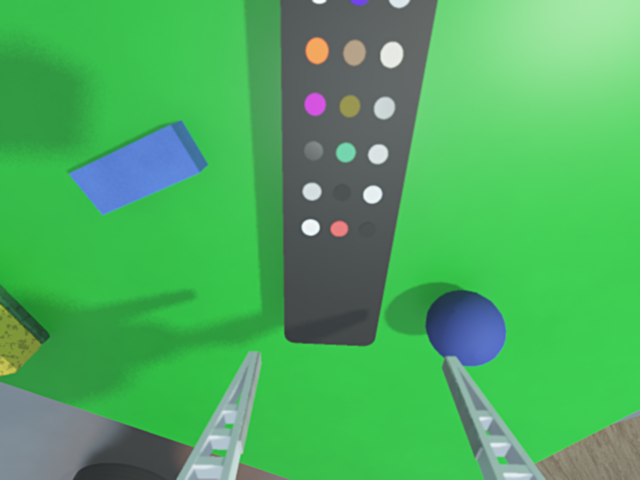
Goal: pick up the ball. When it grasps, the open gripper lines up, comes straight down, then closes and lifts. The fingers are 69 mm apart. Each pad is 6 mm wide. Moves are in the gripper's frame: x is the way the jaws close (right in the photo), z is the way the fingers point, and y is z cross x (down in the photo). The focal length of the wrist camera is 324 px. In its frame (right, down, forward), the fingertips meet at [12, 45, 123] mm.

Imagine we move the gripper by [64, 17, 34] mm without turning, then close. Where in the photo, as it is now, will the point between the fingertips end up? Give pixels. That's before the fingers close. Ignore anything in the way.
[474, 330]

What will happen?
It's held firmly, and lifts cleanly.

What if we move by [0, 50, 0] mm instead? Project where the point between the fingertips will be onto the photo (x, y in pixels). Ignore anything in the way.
[344, 434]

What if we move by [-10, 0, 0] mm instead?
[325, 359]

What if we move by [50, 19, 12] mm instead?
[461, 369]
